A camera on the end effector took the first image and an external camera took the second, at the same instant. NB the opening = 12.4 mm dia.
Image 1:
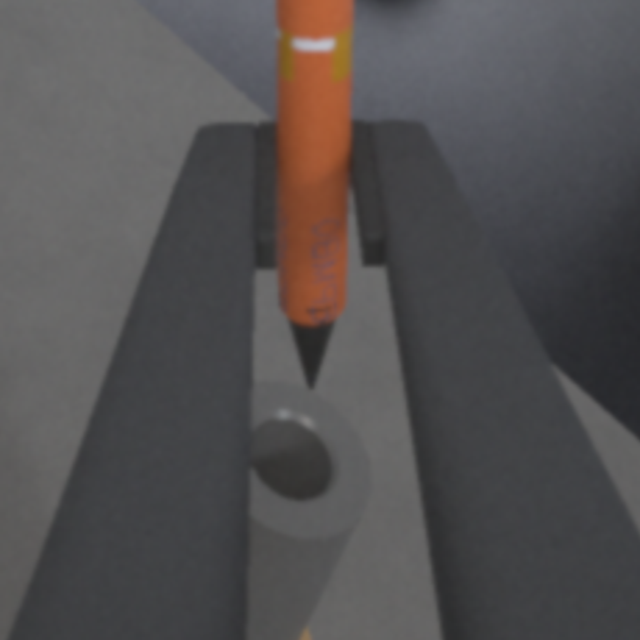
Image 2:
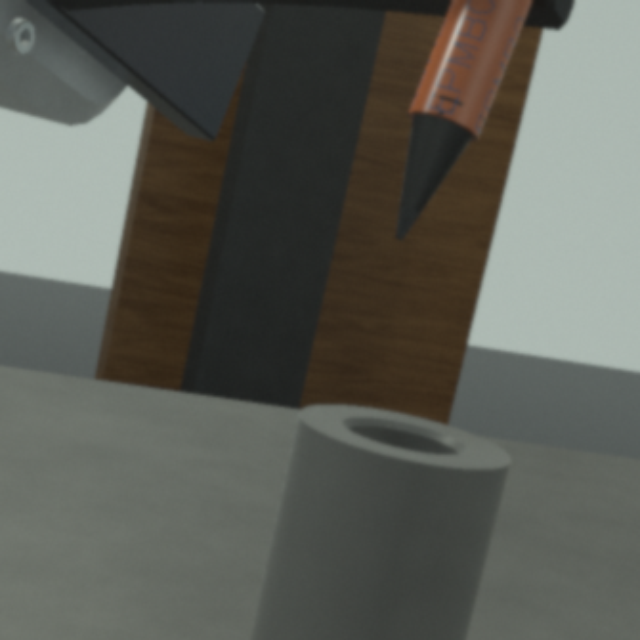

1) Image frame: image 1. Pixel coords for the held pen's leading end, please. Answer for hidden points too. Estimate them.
x=311, y=387
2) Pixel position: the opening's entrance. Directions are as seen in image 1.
x=292, y=453
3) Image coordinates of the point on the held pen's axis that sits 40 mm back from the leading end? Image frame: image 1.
x=313, y=105
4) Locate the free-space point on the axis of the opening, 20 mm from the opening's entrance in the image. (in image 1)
x=341, y=346
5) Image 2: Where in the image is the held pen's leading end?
x=398, y=238
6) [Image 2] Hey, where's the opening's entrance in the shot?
x=404, y=435
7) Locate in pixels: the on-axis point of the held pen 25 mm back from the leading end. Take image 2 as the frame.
x=479, y=32
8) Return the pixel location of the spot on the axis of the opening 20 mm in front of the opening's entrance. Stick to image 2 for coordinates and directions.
x=446, y=258
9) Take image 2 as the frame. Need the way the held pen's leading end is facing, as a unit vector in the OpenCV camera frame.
[-0.37, 0.93, -0.03]
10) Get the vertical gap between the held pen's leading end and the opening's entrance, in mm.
20.2 mm
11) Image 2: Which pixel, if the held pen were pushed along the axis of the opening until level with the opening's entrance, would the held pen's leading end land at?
x=359, y=411
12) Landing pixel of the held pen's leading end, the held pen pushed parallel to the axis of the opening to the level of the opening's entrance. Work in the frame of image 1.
x=259, y=501
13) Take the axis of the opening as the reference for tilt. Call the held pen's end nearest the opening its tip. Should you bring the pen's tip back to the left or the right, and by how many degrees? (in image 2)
The right, 8°
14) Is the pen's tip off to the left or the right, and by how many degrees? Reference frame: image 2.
The left, 8°
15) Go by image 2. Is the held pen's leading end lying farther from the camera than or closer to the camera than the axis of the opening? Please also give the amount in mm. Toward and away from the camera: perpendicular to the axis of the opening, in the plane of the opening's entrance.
farther, 7.6 mm
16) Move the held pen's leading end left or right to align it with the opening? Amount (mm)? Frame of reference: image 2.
right, 5.5 mm
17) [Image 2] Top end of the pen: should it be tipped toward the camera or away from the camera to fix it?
toward
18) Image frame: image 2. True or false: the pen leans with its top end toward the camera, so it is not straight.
False
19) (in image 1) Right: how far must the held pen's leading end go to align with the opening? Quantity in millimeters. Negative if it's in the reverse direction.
+1.3
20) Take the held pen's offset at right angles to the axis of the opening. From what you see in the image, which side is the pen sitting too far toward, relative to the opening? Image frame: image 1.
The left
